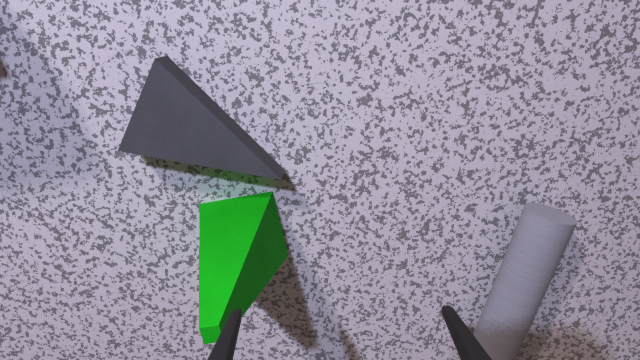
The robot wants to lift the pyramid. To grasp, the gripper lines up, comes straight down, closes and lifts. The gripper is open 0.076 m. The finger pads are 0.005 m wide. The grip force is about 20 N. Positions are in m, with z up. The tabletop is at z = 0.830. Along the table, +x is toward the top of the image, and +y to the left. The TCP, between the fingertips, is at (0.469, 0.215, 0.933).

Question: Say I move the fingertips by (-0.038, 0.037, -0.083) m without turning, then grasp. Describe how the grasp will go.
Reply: It slips out as the fingers close.

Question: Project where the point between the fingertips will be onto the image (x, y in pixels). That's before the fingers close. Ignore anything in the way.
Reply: (268, 273)

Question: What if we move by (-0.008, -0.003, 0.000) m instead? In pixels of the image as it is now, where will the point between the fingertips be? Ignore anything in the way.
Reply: (350, 327)

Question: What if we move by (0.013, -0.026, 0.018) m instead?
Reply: (424, 313)
